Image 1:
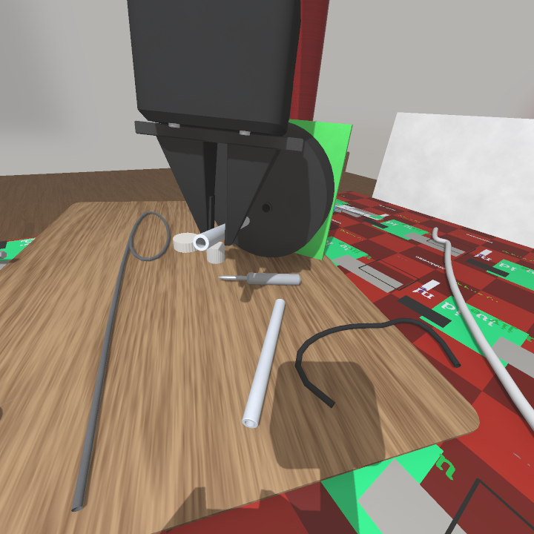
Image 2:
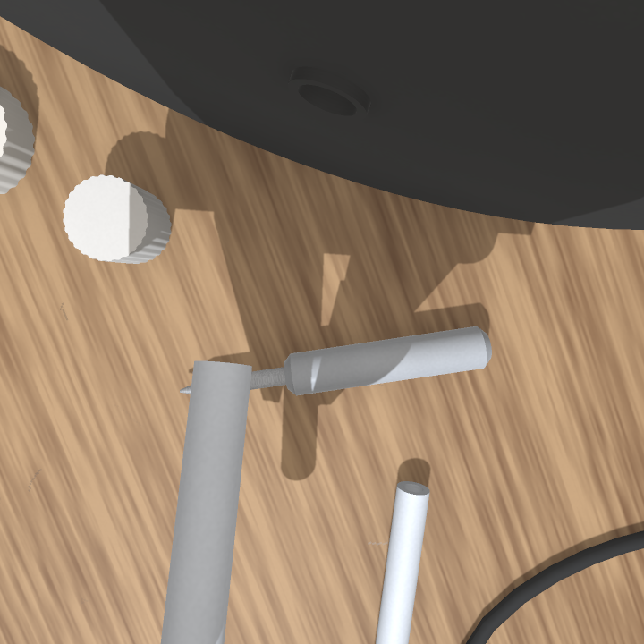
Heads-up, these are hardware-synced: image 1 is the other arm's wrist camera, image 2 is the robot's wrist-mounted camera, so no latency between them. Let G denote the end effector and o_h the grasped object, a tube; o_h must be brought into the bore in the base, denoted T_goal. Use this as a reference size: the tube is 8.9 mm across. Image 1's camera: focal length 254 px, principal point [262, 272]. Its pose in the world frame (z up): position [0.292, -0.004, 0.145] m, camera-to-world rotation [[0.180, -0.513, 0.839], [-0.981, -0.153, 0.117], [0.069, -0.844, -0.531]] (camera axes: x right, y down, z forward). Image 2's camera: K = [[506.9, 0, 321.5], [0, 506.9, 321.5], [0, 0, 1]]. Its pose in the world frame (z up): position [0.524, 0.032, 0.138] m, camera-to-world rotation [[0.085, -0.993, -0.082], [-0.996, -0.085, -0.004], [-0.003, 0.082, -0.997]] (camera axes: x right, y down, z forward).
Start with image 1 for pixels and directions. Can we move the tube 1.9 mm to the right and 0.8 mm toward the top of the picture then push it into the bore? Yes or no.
No. Tilt the tube's back end 16 degrees to the left and 13 degrees toward the bottom of the picture, pivoting on its tip. Then make that move, and slide it straight in.
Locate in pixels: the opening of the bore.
[266, 208]
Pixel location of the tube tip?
[244, 220]
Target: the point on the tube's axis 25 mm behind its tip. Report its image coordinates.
[238, 224]
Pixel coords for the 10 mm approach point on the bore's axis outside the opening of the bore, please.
[261, 210]
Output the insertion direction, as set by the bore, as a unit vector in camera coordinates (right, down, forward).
[0.43, -0.46, 0.78]
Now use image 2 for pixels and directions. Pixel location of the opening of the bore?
[327, 100]
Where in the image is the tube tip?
[223, 364]
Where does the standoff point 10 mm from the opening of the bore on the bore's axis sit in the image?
[304, 166]
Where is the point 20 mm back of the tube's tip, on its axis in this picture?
[208, 497]
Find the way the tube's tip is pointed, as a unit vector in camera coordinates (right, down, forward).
[0.08, -0.98, 0.16]
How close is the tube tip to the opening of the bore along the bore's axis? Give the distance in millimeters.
42.5 mm
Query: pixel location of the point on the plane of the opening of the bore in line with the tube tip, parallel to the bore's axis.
[315, 98]
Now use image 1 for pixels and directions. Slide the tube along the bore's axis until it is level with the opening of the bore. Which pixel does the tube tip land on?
[264, 208]
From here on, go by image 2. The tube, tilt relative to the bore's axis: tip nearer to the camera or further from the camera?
Further
